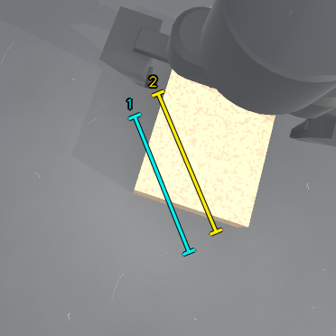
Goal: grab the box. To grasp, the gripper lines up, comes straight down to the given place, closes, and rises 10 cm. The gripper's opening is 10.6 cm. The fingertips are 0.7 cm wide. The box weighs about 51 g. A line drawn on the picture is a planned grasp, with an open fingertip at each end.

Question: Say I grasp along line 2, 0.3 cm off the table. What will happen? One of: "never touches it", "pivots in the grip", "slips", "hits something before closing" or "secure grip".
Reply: hits something before closing
